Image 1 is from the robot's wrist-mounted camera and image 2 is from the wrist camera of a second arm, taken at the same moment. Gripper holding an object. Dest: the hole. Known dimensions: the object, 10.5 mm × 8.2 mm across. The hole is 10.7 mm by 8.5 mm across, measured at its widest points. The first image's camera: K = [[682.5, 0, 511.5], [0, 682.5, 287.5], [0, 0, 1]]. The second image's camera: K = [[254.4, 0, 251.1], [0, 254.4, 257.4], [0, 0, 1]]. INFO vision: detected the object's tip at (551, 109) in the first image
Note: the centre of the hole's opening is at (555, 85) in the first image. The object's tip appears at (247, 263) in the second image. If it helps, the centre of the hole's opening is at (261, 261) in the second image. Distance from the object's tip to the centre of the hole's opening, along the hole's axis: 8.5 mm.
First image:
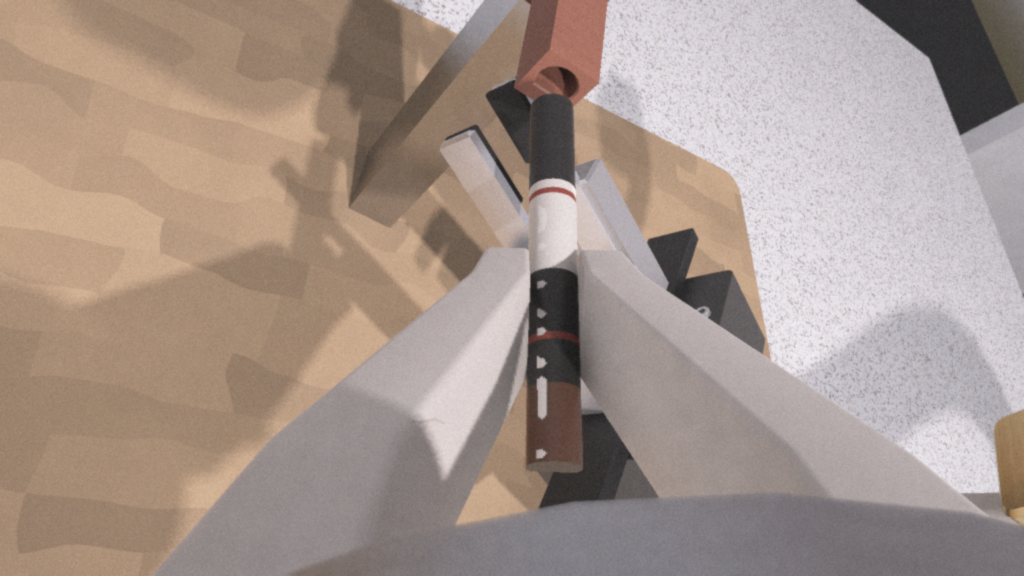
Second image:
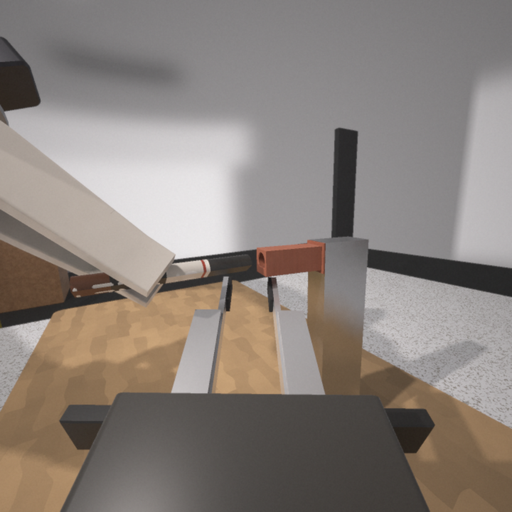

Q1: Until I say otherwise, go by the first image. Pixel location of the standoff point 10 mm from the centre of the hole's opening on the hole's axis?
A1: (551, 113)

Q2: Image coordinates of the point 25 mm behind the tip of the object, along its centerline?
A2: (552, 193)

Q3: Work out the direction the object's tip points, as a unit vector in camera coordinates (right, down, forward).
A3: [0.02, -0.88, 0.47]

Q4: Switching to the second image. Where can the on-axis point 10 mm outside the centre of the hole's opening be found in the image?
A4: (245, 263)

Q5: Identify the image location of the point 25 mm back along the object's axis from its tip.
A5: (206, 269)

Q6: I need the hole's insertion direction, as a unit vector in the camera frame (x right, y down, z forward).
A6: [0.94, -0.09, 0.32]

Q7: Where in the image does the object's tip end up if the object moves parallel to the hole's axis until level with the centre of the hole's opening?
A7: (261, 261)

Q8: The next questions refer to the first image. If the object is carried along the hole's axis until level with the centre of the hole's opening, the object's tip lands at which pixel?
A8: (555, 85)

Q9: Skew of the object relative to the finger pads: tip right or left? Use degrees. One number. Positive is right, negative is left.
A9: 0

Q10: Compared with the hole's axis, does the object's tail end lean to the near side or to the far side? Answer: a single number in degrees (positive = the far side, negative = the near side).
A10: 4

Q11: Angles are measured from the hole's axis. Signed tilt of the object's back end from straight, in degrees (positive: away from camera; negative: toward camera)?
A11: +4°

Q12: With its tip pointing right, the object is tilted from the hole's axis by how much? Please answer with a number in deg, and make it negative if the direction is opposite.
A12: -7

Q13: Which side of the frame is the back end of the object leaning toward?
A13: Right

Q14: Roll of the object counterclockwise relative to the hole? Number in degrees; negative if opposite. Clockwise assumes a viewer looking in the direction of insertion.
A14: 33

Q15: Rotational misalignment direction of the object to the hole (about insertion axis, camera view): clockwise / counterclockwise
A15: counterclockwise
